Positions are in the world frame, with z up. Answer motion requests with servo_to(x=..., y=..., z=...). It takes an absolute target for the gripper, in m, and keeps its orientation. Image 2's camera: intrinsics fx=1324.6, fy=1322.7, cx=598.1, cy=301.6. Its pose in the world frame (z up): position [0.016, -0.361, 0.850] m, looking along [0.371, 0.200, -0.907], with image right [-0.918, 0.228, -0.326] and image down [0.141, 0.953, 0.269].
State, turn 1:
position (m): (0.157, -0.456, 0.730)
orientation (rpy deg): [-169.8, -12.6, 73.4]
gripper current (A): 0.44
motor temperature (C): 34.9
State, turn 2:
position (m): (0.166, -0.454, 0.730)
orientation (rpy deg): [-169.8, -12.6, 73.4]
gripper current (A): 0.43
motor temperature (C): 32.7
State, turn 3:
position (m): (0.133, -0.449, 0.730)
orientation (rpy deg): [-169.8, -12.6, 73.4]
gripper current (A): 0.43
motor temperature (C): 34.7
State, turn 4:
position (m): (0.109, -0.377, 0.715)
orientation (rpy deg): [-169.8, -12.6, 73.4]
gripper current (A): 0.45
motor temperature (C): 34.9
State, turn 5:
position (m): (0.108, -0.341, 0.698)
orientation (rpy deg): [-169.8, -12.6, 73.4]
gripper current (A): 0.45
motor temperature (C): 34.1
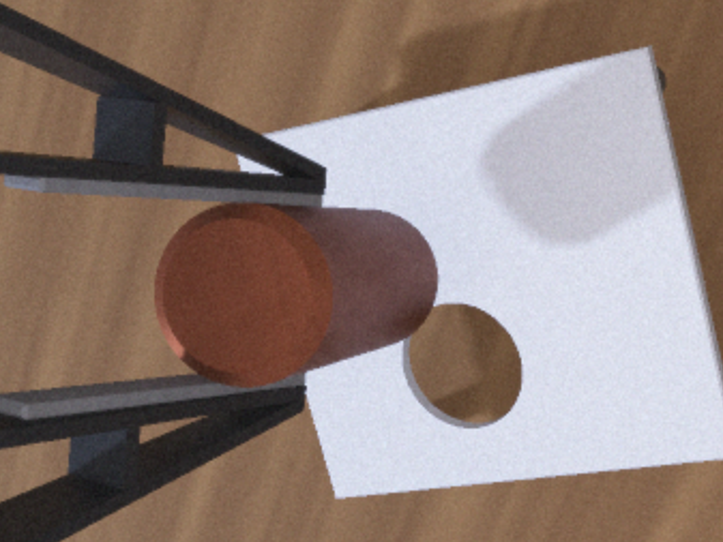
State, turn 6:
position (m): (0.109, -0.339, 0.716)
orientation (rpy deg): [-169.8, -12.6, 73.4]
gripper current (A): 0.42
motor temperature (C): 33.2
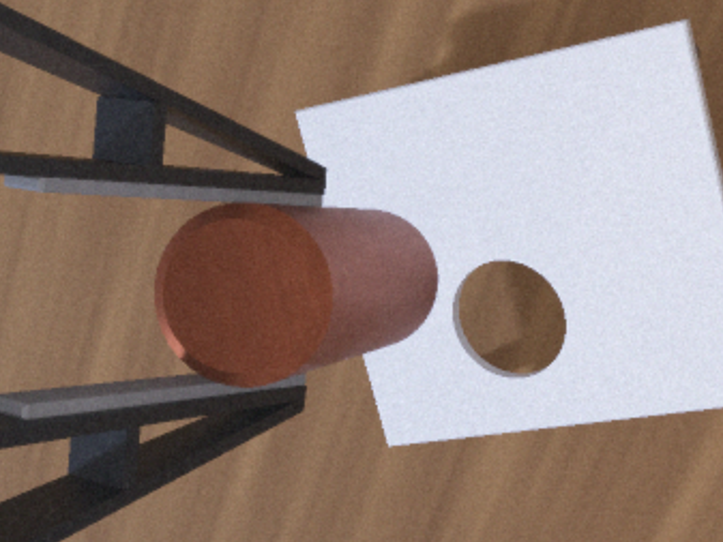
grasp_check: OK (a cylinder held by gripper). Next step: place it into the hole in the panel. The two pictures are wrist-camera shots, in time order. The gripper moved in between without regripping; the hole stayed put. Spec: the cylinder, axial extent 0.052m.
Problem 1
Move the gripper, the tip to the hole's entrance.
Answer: servo_to(x=0.104, y=-0.323, z=0.688)

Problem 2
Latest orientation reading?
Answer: [-169.8, -12.6, 73.4]

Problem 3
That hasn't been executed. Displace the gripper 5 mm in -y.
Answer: servo_to(x=0.109, y=-0.344, z=0.716)
